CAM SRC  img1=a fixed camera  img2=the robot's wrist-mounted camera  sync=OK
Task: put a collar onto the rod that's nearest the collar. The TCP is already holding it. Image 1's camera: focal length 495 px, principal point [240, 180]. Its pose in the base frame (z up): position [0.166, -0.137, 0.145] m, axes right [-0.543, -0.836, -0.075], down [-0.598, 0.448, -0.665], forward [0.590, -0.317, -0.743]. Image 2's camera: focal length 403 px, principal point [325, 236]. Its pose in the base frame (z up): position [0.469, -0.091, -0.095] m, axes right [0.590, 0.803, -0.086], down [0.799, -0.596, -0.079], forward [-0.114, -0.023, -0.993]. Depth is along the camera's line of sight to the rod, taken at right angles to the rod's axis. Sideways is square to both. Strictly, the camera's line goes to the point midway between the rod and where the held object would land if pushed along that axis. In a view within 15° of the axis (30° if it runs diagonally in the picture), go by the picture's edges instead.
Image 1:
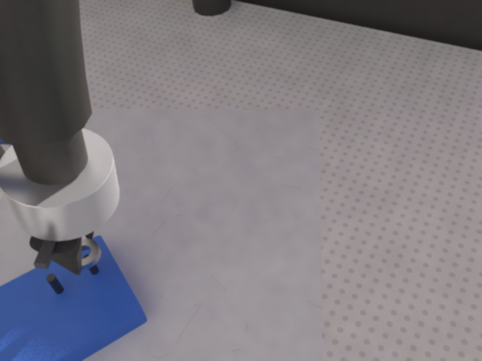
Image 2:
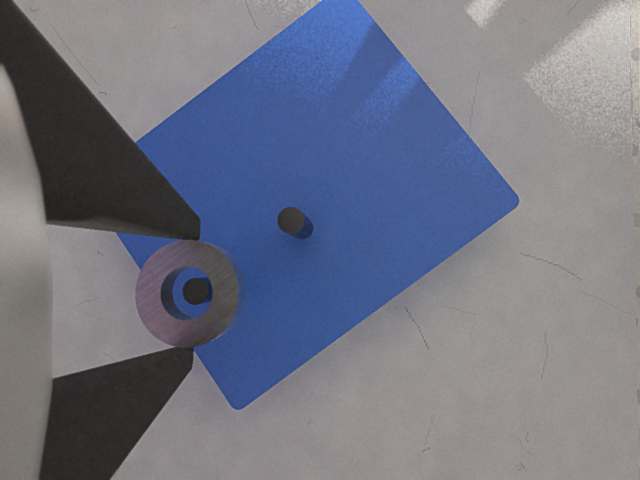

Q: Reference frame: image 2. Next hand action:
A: It's lined up and straight, so guide it straight on.
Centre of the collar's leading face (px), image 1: [85, 256]
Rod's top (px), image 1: [87, 257]
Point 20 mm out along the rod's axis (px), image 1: [80, 244]
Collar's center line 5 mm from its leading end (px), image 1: [83, 253]
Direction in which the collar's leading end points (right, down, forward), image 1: [0.07, 0.67, 0.74]
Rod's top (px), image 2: [195, 291]
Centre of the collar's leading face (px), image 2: [197, 291]
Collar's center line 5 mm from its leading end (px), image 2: [189, 292]
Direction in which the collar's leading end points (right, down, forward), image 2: [0.09, 0.08, 0.99]
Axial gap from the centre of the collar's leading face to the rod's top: 2.0 mm
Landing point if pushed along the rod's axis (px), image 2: [199, 291]
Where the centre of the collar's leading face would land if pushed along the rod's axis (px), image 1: [85, 257]
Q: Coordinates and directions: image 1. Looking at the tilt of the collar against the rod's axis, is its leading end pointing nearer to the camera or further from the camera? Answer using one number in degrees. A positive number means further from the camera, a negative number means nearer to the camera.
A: 0.0
